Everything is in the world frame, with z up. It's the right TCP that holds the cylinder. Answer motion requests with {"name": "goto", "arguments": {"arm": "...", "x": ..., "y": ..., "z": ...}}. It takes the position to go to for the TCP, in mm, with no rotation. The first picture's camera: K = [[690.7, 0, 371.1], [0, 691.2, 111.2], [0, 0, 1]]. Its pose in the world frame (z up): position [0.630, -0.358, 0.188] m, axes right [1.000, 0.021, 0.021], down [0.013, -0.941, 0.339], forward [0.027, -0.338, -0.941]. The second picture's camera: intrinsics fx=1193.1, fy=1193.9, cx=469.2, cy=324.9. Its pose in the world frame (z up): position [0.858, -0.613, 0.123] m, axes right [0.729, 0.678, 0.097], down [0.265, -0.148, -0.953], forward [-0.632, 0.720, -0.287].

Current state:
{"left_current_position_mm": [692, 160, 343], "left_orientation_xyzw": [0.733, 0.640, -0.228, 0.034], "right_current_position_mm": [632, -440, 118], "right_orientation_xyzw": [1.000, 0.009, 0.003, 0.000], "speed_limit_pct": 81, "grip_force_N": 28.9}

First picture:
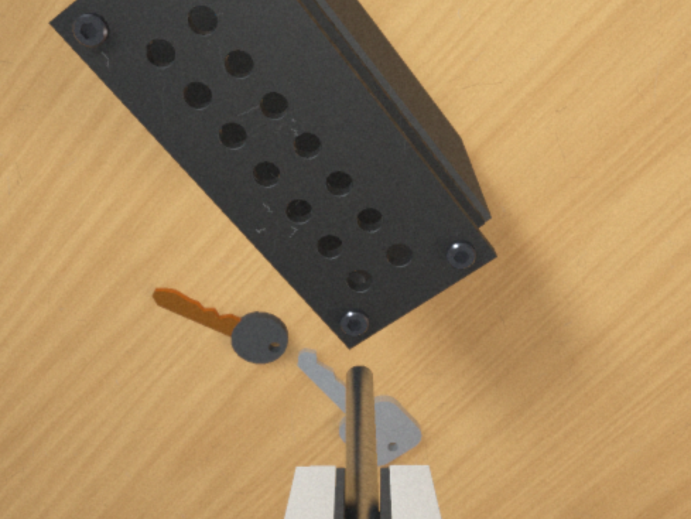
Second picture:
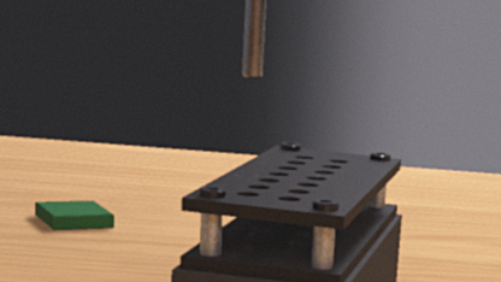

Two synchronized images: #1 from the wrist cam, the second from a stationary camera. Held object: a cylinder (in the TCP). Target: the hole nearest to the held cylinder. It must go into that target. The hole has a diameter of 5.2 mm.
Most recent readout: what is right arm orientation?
[1.000, 0.009, 0.003, 0.000]
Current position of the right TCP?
[632, -440, 118]
